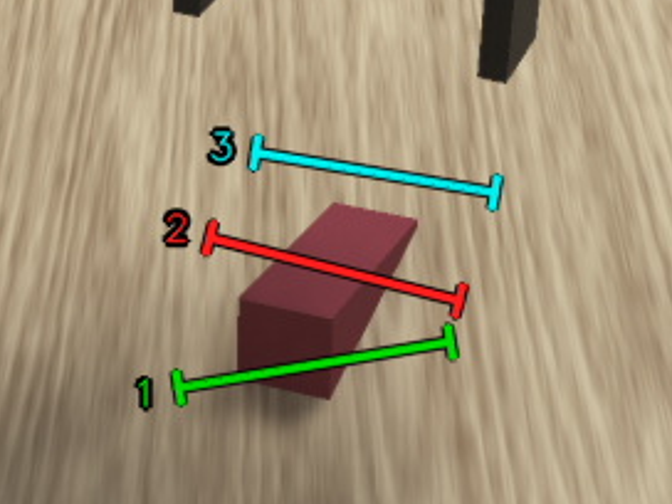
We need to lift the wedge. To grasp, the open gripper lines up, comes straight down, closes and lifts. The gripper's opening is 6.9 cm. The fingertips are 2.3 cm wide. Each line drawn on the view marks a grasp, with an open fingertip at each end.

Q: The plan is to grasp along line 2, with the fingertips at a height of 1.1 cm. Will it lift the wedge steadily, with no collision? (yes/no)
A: yes
